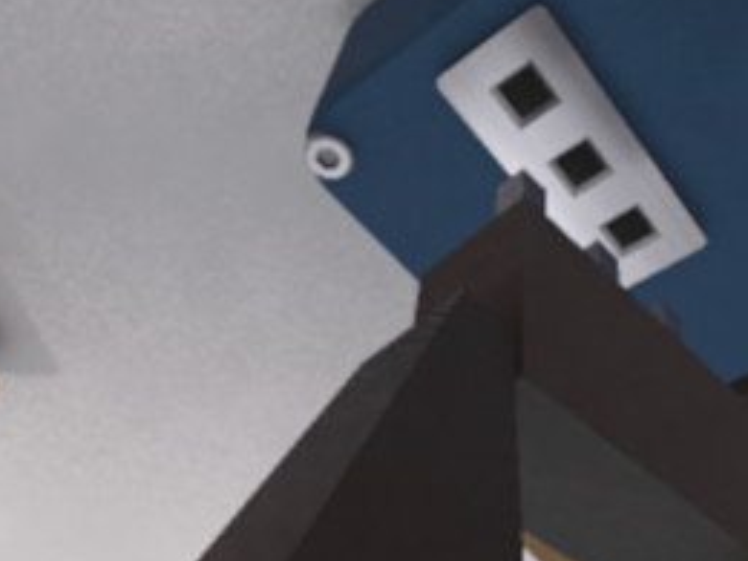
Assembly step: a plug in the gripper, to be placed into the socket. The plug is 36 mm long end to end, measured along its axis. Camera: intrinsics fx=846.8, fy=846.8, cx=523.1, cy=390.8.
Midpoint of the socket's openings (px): [580, 168]
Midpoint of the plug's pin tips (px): [595, 257]
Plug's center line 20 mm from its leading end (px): [605, 388]
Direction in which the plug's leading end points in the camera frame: [0.01, -0.73, 0.68]
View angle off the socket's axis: 30°
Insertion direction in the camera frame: [0.03, -0.70, 0.71]
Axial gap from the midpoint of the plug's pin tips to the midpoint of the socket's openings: 21 mm
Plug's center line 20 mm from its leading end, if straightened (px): [602, 383]
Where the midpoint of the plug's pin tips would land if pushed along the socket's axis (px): [589, 162]
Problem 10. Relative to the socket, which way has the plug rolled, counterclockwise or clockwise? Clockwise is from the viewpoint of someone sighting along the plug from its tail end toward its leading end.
Counterclockwise
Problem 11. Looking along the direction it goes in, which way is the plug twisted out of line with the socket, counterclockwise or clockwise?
It's twisted 6° counterclockwise out of line.
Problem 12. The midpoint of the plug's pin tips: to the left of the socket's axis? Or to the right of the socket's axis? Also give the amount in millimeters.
Right, 1 mm
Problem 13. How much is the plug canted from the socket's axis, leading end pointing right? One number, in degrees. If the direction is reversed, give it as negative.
-1
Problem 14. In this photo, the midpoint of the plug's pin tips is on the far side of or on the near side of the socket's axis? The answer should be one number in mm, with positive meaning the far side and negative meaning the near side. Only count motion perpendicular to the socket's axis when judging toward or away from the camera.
-1
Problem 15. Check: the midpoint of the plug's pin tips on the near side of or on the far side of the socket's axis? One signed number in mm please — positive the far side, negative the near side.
-1
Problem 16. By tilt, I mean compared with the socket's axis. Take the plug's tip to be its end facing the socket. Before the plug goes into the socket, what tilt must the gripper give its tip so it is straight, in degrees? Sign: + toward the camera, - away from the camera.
-2°
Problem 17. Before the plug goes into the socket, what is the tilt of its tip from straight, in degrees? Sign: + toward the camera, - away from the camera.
+2°
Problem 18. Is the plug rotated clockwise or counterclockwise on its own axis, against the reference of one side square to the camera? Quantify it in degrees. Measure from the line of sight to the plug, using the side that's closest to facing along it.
Counterclockwise, 35°
